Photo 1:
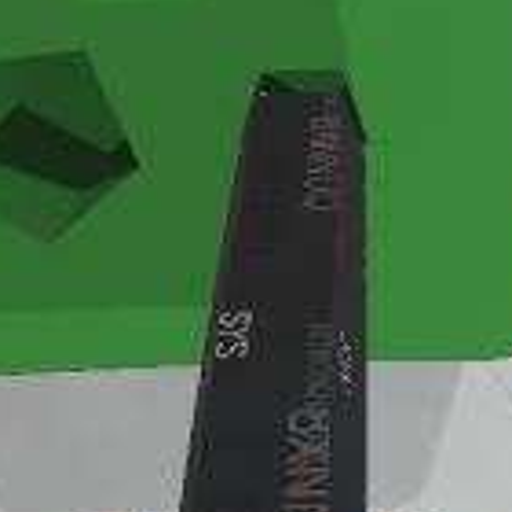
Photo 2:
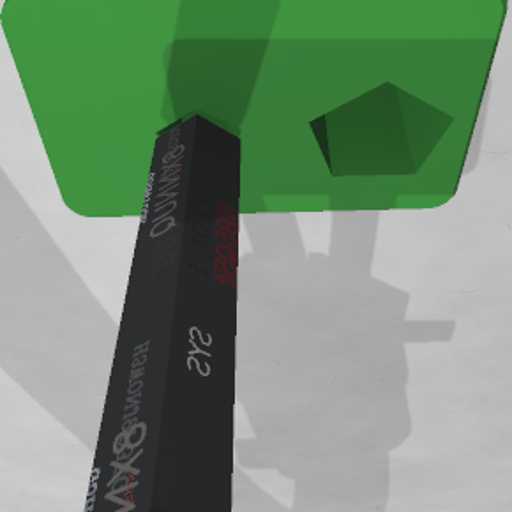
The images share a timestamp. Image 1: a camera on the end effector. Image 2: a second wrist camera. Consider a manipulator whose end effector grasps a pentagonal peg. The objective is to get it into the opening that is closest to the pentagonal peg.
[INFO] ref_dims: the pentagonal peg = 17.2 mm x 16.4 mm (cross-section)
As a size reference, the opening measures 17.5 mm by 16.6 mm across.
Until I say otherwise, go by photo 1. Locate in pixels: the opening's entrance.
(301, 124)

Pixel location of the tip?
(300, 137)

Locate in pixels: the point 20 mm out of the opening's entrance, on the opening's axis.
(291, 173)

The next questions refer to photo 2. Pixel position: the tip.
(199, 146)

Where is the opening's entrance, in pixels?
(200, 141)

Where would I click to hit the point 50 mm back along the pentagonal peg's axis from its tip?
(176, 361)

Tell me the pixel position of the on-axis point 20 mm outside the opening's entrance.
(195, 220)

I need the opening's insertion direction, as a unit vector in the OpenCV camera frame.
[-0.01, -0.69, 0.73]

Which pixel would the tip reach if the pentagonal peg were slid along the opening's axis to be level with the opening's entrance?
(199, 137)

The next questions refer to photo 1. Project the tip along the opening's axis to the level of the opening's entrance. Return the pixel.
(301, 132)

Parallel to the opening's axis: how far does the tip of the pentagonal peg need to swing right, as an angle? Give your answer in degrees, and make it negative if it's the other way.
3

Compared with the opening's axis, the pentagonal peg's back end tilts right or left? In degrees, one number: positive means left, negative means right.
-3

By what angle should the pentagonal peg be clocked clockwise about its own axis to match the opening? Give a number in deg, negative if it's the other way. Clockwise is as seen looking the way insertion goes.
-2

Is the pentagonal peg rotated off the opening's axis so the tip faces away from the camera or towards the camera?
Towards

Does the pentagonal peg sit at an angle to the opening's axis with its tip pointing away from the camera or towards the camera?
Towards

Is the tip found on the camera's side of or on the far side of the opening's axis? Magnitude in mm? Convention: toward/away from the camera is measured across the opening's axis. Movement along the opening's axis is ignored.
Far side, 1.0 mm

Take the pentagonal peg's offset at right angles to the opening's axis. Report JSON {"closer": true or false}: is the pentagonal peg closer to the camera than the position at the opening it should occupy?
{"closer": false}
